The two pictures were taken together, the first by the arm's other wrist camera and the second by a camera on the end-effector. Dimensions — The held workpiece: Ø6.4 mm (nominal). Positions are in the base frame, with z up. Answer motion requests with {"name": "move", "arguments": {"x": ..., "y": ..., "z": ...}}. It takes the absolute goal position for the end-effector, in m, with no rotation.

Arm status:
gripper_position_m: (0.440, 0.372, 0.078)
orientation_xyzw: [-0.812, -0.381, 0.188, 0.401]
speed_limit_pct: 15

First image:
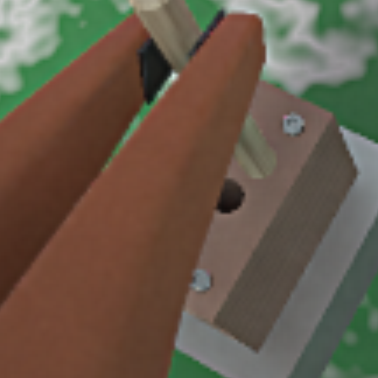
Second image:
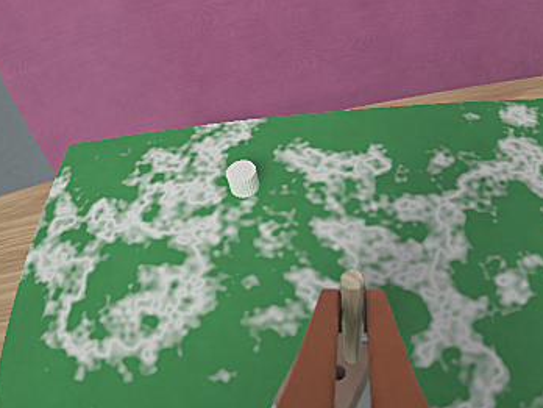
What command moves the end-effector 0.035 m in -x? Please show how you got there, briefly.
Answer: Now at (0.440, 0.372, 0.078)
Move by (-0.035, 0.000, 0.000)
x: 0.440 - 0.035 = 0.405
y: 0.372 + 0.000 = 0.372
z: 0.078 + 0.000 = 0.078
Answer: {"name": "move", "arguments": {"x": 0.405, "y": 0.372, "z": 0.078}}
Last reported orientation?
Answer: [-0.812, -0.381, 0.188, 0.401]
